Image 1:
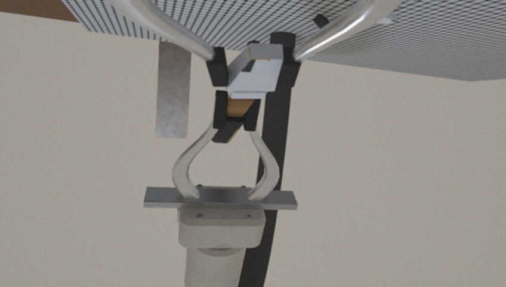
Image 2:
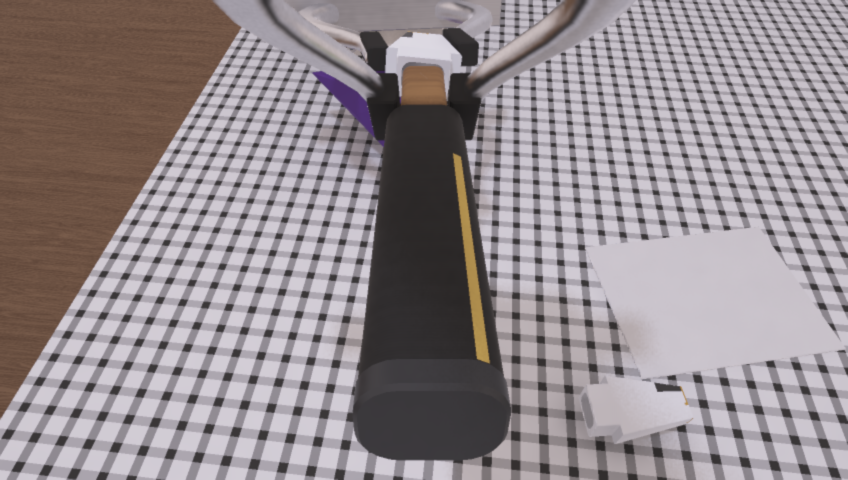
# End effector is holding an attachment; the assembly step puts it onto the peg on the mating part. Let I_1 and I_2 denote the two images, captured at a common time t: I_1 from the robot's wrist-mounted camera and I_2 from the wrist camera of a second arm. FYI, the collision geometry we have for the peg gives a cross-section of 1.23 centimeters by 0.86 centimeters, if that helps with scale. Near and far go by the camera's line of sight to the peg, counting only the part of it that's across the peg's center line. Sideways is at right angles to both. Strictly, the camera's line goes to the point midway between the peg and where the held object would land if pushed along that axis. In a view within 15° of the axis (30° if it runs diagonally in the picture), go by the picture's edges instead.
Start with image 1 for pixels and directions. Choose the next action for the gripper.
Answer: Roll the attachment 5 degrees clockwise, as seen from its back end. Shift the attachment 1 mm to the right and 1 mm nearer to the camera. Then guide it straight on.
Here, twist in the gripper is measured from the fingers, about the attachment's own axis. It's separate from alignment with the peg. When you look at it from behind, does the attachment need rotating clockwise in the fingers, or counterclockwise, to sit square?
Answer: clockwise
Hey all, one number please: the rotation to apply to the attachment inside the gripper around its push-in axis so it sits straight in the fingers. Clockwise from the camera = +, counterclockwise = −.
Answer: 4°
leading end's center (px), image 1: (246, 86)
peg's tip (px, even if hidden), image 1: (245, 91)
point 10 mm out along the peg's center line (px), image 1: (248, 85)
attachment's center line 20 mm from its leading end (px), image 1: (255, 71)
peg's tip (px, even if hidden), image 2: (423, 78)
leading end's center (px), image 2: (422, 78)
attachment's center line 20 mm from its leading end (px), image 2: (423, 58)
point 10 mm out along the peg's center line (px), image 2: (422, 67)
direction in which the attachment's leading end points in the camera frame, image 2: [-0.01, 0.59, -0.81]
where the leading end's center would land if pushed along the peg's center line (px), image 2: (422, 83)
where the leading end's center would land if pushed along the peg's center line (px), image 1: (244, 88)
